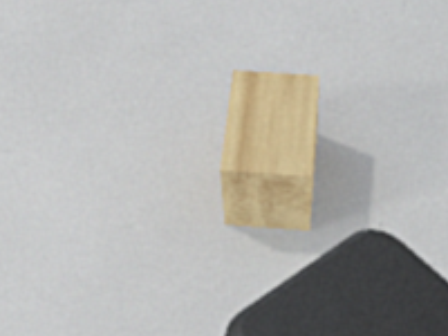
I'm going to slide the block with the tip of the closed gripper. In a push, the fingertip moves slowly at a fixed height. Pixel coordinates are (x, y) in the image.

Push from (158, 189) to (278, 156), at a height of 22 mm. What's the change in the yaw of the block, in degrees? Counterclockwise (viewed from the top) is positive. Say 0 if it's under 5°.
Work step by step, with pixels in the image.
In the image, it goes mostly right.
The center of mass is at (271, 150). Projected to the push's height, it's at (271, 139).
The push's line passes below the center of mass.
Pushing right, below the center of mass, turns it counterclockwise.
Answer: 49
